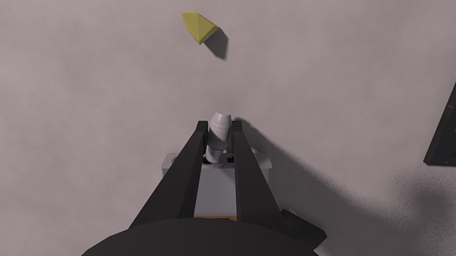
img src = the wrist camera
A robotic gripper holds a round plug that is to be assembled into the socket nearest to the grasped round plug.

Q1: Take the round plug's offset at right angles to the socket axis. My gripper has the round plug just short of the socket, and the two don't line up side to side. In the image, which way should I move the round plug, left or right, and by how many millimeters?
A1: Left, 4 mm

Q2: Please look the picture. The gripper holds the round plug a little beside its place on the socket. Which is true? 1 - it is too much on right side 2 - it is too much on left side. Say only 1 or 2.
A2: 1

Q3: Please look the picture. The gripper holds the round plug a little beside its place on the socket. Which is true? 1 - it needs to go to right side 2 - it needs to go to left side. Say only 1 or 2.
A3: 2

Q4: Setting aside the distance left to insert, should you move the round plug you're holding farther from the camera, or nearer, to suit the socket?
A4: Farther

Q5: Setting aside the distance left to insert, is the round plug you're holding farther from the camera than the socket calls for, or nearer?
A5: Nearer

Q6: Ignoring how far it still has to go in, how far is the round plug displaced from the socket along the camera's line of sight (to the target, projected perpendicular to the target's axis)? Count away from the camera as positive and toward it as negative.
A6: -3 mm

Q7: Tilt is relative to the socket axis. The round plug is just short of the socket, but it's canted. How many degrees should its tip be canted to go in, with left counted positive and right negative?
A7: -12°

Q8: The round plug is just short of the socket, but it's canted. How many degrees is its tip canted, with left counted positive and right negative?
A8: +12°

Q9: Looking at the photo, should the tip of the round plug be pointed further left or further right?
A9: It should be pointed further right.
